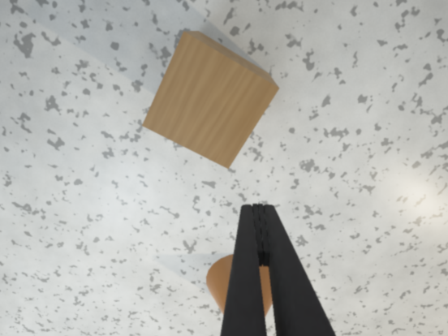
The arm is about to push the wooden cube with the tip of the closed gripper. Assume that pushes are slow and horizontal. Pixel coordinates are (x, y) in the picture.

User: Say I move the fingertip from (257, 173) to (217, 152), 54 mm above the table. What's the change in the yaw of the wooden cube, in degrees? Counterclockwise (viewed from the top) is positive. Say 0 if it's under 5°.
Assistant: -18
